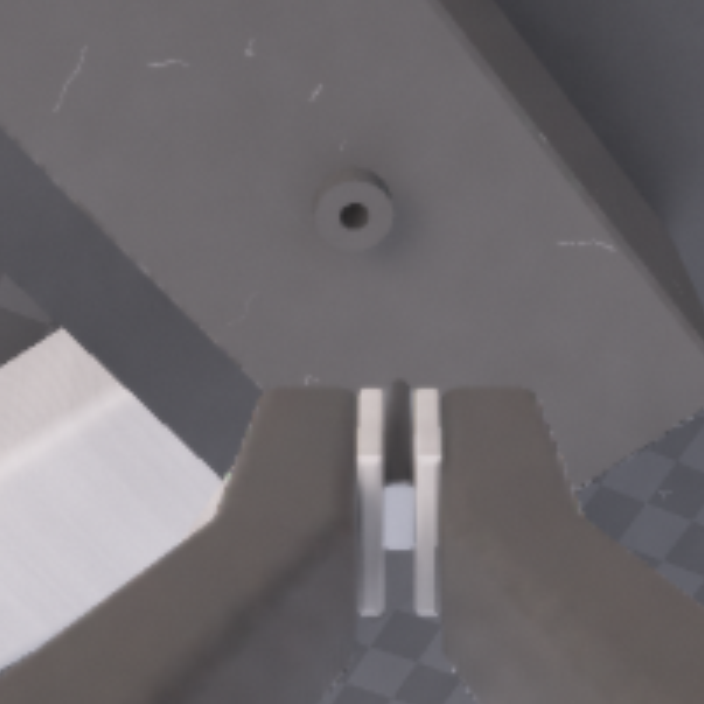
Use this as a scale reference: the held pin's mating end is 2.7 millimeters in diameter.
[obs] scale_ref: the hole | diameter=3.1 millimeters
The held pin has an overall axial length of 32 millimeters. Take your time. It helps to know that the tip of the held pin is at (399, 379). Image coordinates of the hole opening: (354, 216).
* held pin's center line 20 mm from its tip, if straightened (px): (421, 500)
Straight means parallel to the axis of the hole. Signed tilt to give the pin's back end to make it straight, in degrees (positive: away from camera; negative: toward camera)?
+12°
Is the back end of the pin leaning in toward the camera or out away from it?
toward
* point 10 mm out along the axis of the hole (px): (362, 264)
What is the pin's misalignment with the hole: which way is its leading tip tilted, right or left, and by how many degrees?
Right, 4 degrees
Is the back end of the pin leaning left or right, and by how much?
Left, 4°
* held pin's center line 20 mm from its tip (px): (399, 461)
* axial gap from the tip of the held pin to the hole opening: 16.9 mm
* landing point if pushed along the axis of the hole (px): (383, 292)
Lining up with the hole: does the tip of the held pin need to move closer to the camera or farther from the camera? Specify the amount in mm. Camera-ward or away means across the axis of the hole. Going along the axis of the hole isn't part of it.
9.5 mm closer
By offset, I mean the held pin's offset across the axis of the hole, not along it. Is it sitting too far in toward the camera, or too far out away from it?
Too far out away from it
